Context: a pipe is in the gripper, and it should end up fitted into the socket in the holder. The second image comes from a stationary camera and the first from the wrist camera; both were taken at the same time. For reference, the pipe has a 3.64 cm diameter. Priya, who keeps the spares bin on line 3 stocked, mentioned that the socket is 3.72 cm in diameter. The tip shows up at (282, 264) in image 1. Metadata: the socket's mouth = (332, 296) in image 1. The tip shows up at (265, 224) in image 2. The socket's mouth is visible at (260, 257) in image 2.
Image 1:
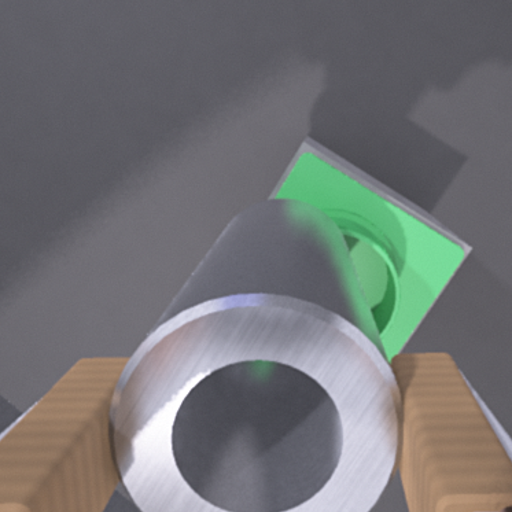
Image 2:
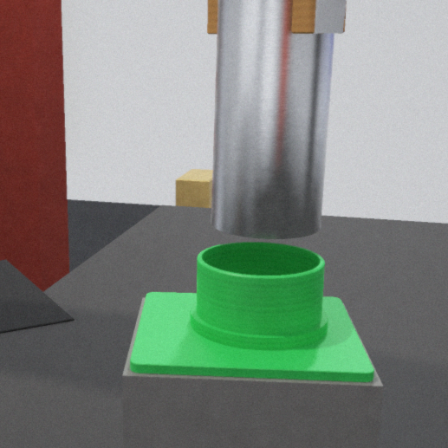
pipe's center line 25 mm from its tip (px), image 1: (278, 295)
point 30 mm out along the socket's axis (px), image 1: (336, 341)
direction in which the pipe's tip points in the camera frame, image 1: [-0.04, -0.16, 0.99]
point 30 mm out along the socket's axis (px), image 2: (263, 164)
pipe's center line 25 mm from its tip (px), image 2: (269, 150)
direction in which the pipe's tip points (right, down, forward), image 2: [0.01, 0.96, 0.28]
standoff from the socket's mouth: 6.7 mm
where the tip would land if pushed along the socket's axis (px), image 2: (264, 243)
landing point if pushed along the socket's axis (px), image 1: (284, 257)

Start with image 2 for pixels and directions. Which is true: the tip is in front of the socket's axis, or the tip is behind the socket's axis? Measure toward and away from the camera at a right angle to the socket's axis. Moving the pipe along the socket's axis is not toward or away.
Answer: behind

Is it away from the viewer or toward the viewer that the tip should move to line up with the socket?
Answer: toward

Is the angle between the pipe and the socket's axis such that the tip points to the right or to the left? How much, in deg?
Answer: left, 1°

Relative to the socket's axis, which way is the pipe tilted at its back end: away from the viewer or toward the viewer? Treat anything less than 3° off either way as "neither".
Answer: neither

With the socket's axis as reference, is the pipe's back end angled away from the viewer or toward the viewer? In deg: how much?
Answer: toward, 1°

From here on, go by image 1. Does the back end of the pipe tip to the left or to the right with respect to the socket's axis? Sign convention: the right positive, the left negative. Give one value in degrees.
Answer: 1
